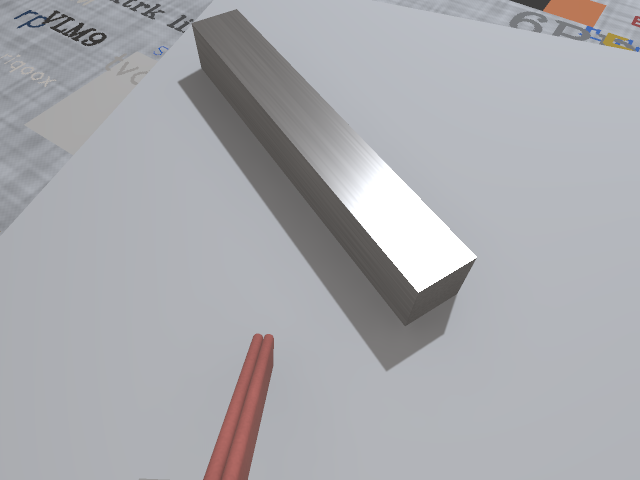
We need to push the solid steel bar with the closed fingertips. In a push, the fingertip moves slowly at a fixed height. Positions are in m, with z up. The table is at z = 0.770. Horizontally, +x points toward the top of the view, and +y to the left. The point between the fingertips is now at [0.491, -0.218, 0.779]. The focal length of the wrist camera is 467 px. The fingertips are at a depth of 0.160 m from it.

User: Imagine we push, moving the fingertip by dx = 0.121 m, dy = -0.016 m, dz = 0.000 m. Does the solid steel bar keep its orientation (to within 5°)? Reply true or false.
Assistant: true
